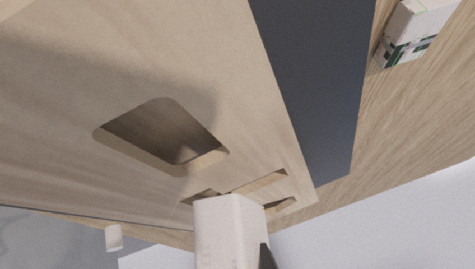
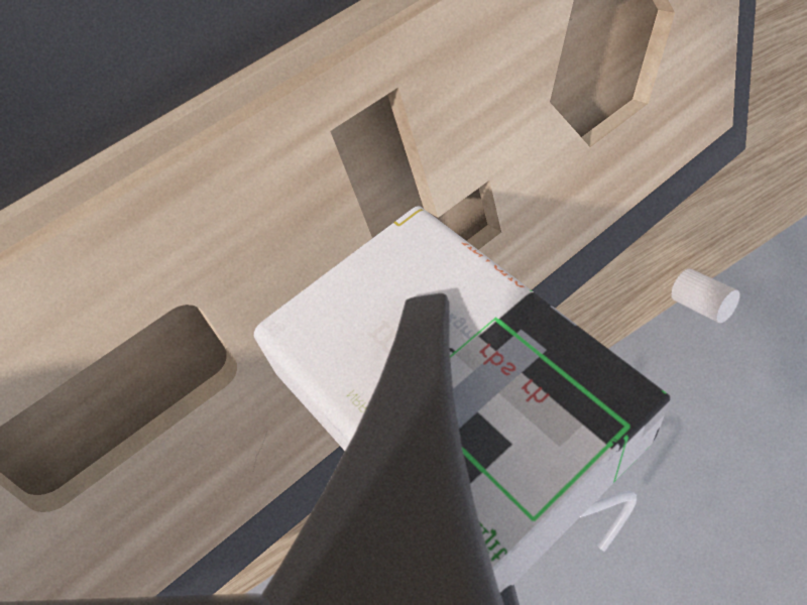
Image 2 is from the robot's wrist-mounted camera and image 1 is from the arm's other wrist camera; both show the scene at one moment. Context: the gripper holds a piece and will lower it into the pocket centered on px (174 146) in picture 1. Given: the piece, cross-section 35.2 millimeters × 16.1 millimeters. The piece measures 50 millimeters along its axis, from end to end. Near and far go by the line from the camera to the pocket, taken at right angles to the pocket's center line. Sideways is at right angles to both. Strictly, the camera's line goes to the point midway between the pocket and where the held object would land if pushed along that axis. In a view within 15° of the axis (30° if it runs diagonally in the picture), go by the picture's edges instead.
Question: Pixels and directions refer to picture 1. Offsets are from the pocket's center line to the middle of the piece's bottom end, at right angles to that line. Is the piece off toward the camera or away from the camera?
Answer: away from the camera

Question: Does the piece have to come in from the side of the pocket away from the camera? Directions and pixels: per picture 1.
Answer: Yes

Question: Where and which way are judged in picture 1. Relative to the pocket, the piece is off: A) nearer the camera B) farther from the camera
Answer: B

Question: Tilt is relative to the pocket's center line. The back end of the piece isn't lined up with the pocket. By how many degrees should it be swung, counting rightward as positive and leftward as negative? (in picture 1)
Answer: +12°

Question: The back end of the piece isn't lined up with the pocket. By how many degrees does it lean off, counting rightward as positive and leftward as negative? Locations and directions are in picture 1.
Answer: -12°

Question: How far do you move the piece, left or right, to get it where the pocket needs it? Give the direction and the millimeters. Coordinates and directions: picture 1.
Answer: 11.8 mm left

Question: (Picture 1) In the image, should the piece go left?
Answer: Yes

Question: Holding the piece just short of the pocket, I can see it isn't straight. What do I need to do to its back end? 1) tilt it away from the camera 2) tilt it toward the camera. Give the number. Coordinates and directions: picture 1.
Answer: 2
